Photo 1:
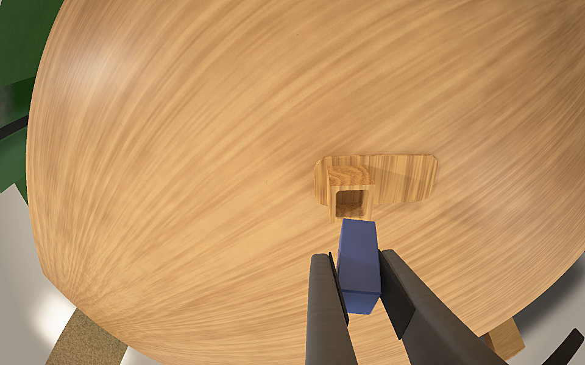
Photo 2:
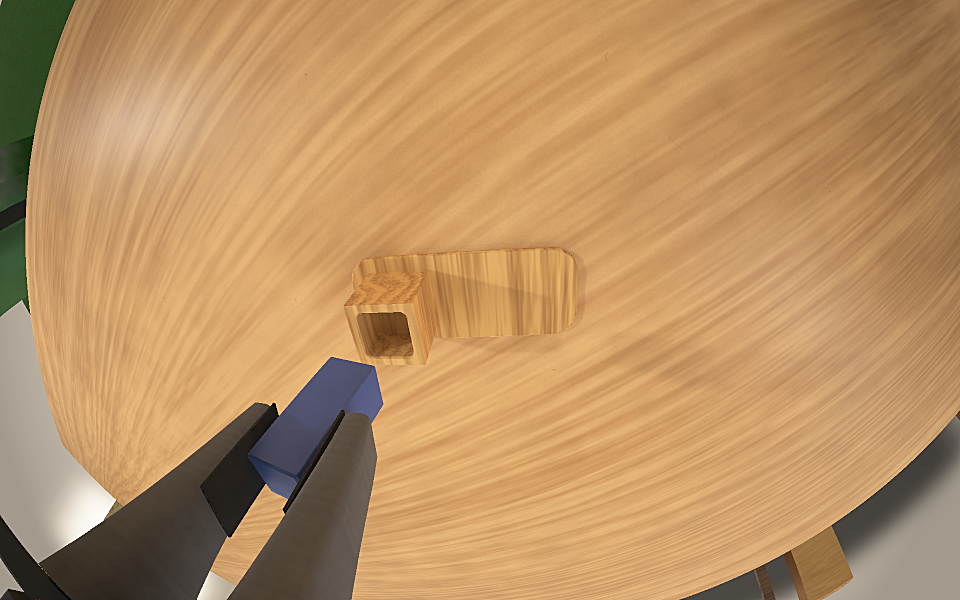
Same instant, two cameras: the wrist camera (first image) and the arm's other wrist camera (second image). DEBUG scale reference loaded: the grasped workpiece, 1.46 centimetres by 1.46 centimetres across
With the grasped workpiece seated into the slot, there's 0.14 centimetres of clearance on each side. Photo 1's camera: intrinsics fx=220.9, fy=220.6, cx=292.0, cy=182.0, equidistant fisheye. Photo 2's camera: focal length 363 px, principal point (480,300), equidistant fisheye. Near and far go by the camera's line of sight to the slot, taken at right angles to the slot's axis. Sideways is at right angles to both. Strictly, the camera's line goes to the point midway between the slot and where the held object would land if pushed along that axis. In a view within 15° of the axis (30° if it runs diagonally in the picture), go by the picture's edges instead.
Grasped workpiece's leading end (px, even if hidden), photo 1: (356,231)
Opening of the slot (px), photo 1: (352,204)
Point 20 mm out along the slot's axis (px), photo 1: (358,228)
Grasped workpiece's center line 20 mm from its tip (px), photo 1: (356,264)
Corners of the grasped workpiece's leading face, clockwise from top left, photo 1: (344,218), (373,221), (367,243), (340,240)
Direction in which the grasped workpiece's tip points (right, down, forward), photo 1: [0.23, -0.46, 0.86]
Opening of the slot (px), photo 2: (384,336)
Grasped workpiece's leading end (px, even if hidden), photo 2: (357,380)
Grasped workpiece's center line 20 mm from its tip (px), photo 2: (320,430)
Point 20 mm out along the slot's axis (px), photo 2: (365,375)
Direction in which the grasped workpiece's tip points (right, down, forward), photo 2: [0.23, -0.46, 0.86]
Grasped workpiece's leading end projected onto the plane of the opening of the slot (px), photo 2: (380,334)
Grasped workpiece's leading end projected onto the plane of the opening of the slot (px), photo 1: (349,203)
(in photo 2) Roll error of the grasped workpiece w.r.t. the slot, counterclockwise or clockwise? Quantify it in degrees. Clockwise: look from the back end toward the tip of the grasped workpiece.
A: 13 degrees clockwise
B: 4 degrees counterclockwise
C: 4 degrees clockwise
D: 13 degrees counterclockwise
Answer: C
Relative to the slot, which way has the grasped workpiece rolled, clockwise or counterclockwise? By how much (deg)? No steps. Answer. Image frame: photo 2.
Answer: 4 degrees clockwise
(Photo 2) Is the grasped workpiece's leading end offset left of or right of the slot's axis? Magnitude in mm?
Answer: 1.5 mm left
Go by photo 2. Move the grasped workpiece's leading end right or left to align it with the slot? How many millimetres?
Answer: 1.5 mm right
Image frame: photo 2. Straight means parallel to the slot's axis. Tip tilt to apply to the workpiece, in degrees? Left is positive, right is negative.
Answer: +8°
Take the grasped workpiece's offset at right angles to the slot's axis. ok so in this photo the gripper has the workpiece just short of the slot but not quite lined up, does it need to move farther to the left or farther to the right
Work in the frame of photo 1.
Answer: farther to the right
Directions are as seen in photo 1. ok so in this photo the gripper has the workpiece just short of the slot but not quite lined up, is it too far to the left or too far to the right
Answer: too far to the left
